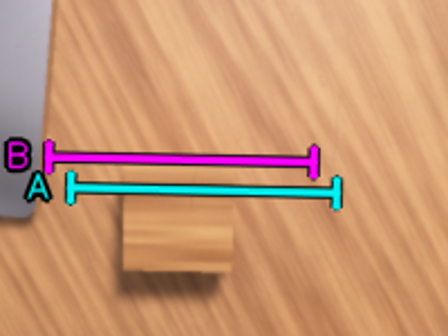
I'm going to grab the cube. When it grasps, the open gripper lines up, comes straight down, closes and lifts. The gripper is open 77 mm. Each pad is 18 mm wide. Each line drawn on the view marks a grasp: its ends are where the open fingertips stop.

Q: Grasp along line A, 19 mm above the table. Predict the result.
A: It's held firmly, and lifts cleanly.
